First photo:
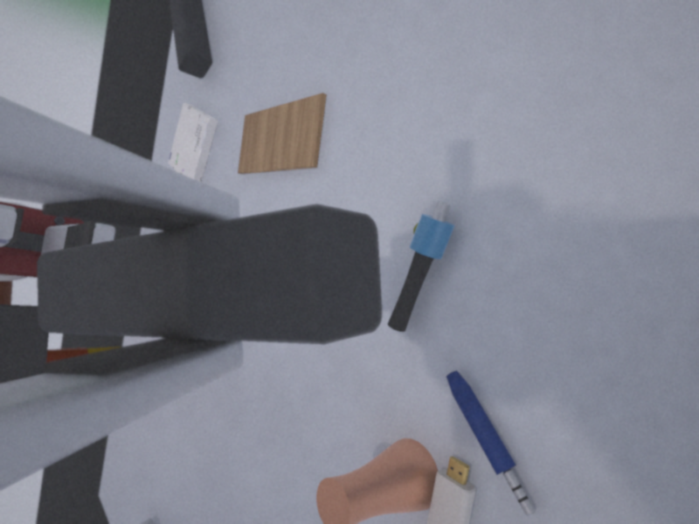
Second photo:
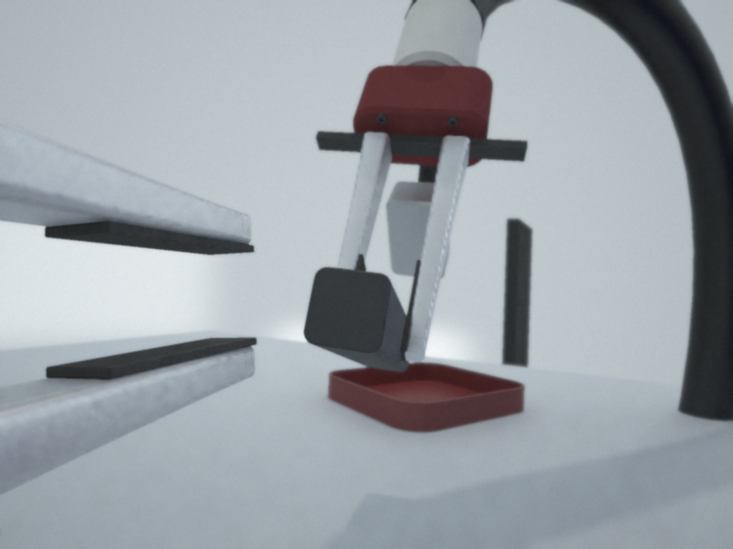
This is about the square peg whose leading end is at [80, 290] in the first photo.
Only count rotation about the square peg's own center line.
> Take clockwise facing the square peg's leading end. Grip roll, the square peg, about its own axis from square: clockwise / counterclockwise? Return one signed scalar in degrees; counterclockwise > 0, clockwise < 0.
0
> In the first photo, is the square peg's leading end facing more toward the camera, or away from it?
Away
